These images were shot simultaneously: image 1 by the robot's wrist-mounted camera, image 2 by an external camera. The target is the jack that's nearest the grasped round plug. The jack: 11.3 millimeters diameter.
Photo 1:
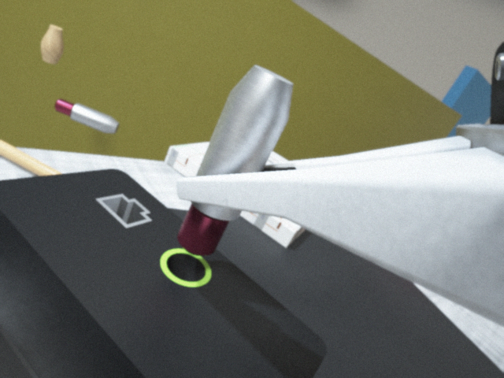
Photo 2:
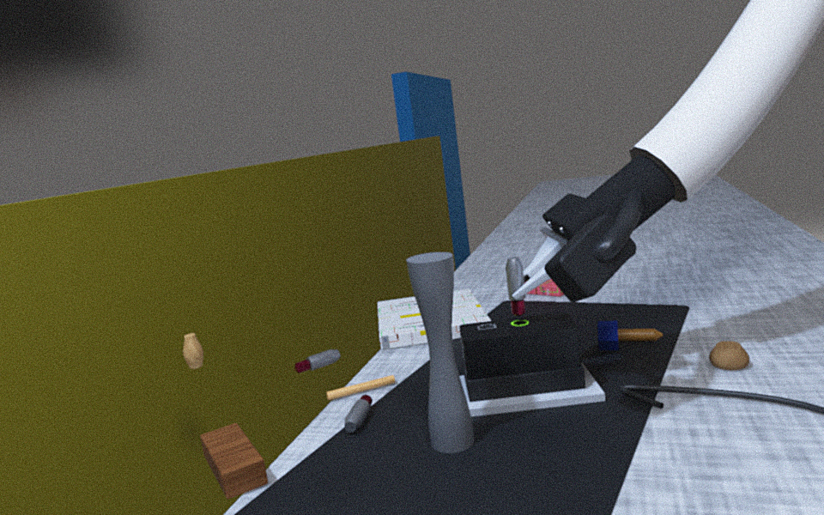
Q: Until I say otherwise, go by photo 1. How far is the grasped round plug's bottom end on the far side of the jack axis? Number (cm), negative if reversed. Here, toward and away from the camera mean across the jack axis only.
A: -0.01
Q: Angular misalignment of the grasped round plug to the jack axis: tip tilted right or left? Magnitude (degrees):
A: 0°
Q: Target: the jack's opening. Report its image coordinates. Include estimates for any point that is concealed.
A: [186, 266]
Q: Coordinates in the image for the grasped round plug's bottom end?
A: [194, 246]
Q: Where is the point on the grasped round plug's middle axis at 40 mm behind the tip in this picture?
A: [259, 106]
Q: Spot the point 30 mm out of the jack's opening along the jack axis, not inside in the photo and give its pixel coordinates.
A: [229, 173]
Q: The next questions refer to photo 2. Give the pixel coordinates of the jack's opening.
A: [520, 322]
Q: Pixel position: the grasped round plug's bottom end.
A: [518, 314]
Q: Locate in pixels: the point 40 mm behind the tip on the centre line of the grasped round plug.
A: [514, 266]
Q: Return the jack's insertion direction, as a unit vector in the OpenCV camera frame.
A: [0.13, 0.97, 0.18]
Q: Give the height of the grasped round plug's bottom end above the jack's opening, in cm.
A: 0.72 cm
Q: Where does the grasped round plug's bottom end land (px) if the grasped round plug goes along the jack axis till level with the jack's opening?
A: [519, 323]
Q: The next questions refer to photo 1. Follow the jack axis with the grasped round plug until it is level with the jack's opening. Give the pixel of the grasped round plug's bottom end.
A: [185, 266]
